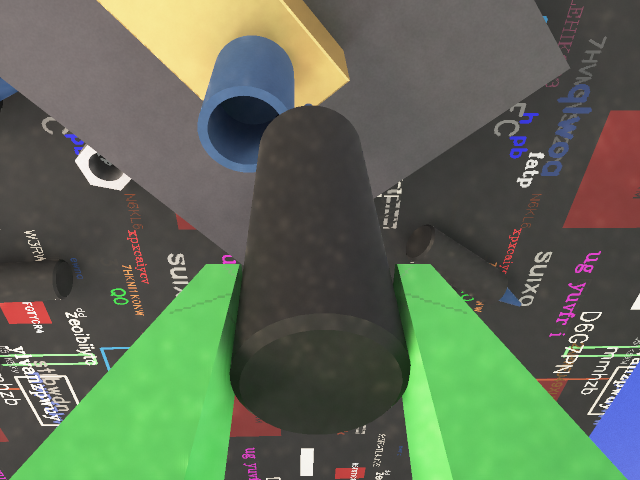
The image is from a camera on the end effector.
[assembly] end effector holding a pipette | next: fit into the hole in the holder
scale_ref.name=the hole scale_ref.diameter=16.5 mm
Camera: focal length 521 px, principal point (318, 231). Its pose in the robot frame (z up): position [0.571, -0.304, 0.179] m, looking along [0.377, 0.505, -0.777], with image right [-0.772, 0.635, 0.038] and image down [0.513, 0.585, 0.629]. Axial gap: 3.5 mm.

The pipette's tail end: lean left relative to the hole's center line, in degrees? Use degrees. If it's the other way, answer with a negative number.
1
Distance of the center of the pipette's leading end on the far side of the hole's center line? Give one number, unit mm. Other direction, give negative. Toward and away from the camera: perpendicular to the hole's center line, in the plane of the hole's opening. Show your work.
Leading end at (308, 108), hole at (246, 131)
Gap along the axis ≈ 3.5 mm
Pushed straight in, it lands at (307, 100)
Its miss has a component of 35.5 px to the near side
Scale that way ≈ 4.32 px/mm
Offset = 35.5 / 4.32 = 8.2 mm
So: -8.2
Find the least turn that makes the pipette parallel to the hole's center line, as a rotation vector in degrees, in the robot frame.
[-3, 2, 0]
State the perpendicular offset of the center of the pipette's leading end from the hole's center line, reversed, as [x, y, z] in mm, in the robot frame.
[14.7, -3.1, 0.0]
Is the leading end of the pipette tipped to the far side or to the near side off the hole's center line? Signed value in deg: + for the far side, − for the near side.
3
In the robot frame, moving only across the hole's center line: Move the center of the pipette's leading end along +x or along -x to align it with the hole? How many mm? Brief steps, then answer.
Move right ≈ -12.6 mm, along [-0.71, 0.71, 0.00]
Move to the far side ≈ 8.2 mm, along [0.71, 0.71, 0.00]
x: -12.6 × -0.71 + 8.2 × 0.71 = 14.8 mm
So: 14.8 mm +x
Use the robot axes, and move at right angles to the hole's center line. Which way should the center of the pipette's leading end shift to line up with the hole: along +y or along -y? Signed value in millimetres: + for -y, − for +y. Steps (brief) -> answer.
Move right ≈ -12.6 mm, along [-0.71, 0.71, 0.00]
Move to the far side ≈ 8.2 mm, along [0.71, 0.71, 0.00]
y: -12.6 × 0.71 + 8.2 × 0.71 = -3.1 mm
So: 3.1
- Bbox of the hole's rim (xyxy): [207, 95, 284, 164]
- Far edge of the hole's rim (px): (245, 164)
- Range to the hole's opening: 11.5 cm
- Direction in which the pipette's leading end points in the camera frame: [-0.03, -0.58, 0.81]
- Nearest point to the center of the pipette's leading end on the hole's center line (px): (245, 139)
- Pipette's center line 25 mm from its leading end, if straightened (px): (311, 175)
